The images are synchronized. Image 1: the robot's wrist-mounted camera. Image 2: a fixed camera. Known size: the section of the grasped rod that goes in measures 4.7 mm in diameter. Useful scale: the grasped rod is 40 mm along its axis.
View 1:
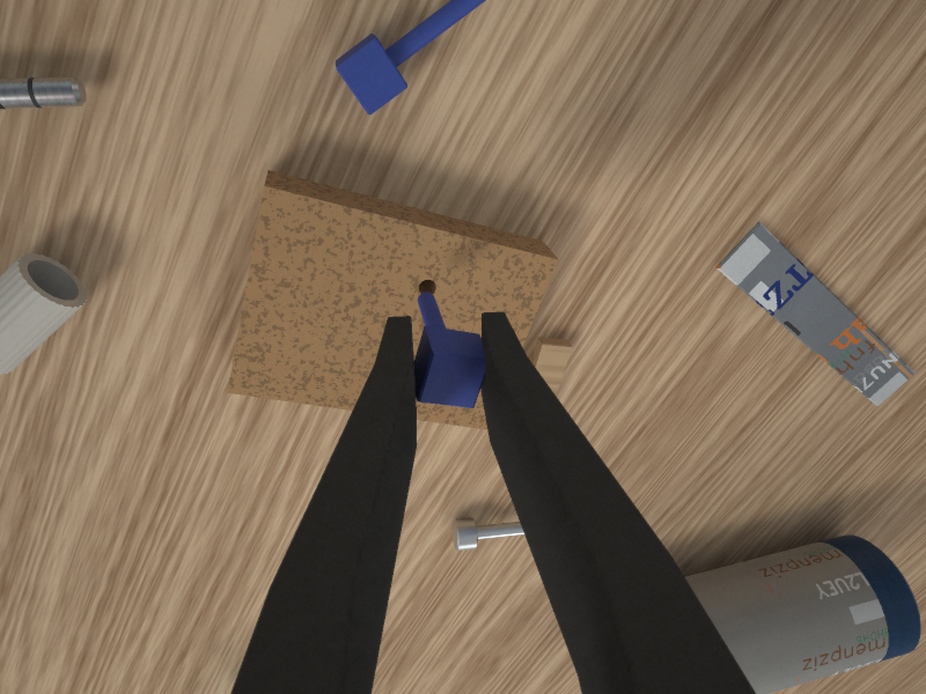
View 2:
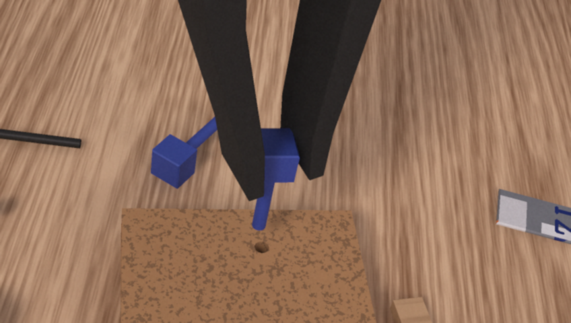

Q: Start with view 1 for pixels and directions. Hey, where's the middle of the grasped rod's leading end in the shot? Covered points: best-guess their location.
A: [426, 299]

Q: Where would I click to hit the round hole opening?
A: [427, 287]

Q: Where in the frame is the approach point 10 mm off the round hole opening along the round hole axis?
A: [433, 303]

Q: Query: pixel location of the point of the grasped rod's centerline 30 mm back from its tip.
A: [445, 357]

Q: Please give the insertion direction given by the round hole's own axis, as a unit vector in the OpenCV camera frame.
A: [-0.20, -0.50, 0.84]

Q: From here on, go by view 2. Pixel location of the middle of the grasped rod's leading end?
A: [258, 225]

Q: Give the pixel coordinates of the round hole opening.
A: [261, 247]

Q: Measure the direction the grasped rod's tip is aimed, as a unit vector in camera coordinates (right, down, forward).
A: [-0.15, 0.69, 0.70]

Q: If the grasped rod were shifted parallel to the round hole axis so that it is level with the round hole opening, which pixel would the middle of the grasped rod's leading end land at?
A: [254, 245]

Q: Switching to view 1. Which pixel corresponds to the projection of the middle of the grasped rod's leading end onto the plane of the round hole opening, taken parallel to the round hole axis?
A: [420, 283]

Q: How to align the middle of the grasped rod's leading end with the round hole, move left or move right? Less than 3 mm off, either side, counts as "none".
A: none

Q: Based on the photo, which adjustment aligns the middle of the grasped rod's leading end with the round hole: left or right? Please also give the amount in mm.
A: Right, 1 mm

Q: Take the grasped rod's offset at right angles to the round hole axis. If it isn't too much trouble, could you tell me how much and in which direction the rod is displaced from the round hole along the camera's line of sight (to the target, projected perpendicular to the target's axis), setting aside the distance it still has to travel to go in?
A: 2 mm toward the camera

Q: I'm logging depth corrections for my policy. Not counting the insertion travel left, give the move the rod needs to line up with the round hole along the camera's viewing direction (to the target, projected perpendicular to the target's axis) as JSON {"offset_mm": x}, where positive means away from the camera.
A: {"offset_mm": 2}
